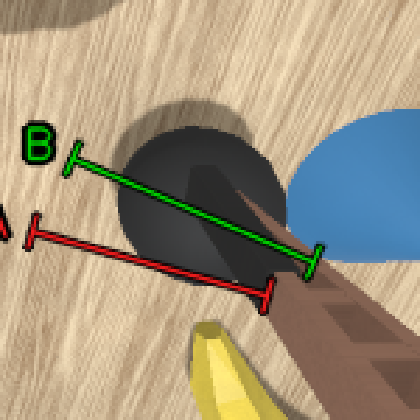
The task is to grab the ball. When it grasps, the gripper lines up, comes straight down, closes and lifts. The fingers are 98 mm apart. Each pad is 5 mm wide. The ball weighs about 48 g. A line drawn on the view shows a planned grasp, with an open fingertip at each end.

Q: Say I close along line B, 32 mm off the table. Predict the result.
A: It's held firmly, and lifts cleanly.
